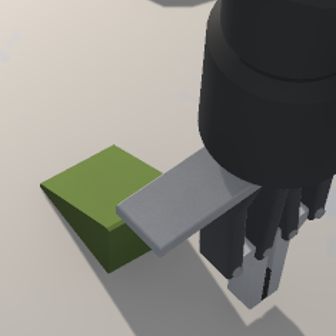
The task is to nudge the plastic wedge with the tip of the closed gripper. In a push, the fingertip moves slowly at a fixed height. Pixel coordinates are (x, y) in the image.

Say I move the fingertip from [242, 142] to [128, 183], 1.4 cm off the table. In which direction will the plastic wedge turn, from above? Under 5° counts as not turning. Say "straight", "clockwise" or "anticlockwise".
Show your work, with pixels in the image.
In the image, it goes mostly left.
The center of mass is at [121, 206].
The push's line passes above the center of mass.
Pushing left, above the center of mass, turns it counterclockwise.
Answer: anticlockwise
